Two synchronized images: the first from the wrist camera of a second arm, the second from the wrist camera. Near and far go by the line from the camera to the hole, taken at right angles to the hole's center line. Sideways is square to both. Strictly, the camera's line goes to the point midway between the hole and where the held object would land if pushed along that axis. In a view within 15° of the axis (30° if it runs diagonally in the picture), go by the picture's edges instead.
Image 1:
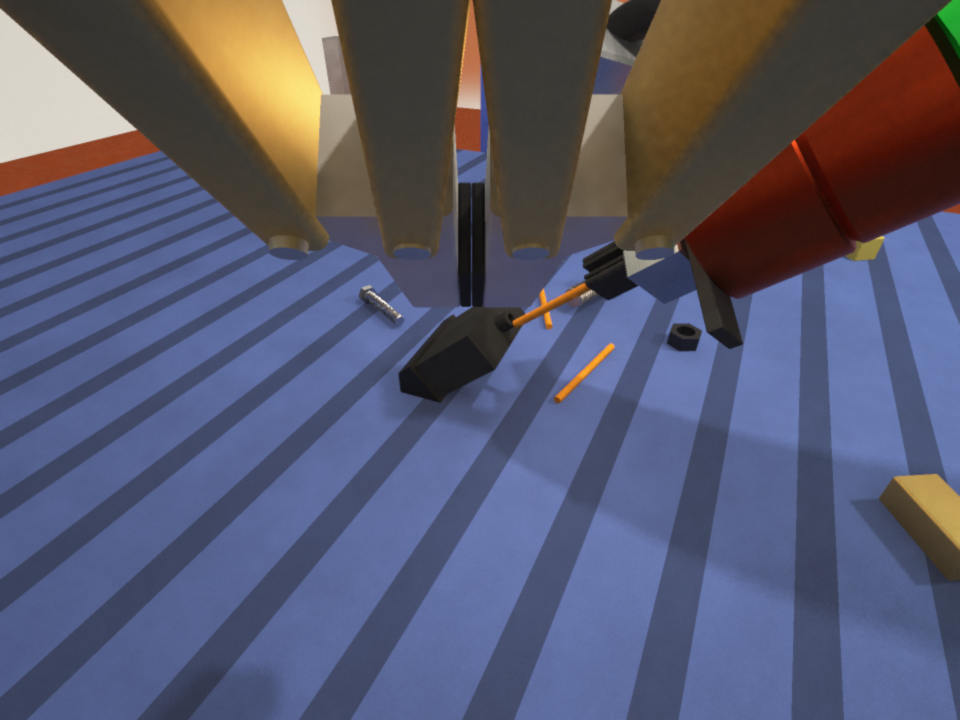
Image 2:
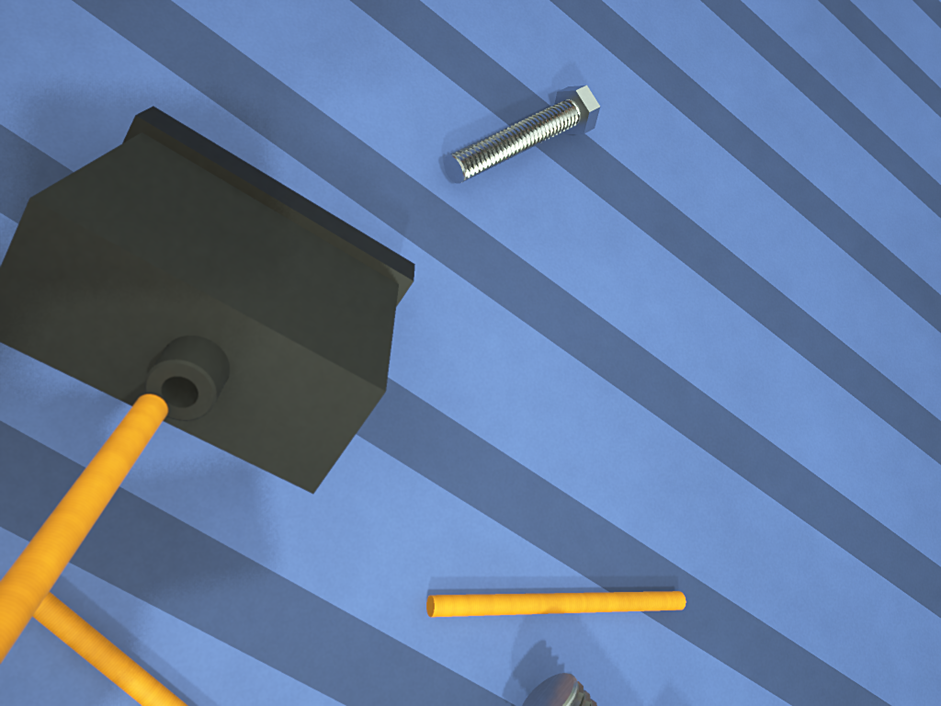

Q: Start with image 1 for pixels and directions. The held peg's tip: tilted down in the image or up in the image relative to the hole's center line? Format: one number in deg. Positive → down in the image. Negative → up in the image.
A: -2

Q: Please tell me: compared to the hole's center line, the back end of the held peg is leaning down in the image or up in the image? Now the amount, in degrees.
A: 2° down

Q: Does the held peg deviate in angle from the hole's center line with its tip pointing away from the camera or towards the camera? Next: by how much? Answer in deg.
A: 1° away

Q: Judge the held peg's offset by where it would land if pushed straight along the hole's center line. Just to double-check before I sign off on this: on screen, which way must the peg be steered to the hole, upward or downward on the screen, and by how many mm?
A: Upward, 4.3 mm

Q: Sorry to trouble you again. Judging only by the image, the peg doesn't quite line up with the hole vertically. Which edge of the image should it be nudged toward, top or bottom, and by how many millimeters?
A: Top, 4.3 mm
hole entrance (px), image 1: (511, 317)
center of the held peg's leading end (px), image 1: (515, 324)
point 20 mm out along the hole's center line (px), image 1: (537, 302)
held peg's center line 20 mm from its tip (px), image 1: (542, 310)
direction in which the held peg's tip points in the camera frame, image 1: [-0.68, 0.34, 0.65]
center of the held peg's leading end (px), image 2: (151, 407)
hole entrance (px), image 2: (179, 392)
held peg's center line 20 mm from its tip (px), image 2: (93, 490)
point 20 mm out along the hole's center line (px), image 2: (132, 471)
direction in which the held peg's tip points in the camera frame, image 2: [0.00, -0.45, 0.89]
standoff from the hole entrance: 1.2 mm
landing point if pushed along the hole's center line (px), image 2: (154, 403)
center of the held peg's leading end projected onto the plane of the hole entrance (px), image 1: (514, 325)

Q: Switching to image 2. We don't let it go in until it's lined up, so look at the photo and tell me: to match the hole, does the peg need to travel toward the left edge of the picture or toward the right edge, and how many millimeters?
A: Toward the right edge, 2.2 mm

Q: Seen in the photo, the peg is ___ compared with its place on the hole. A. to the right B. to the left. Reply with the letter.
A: B
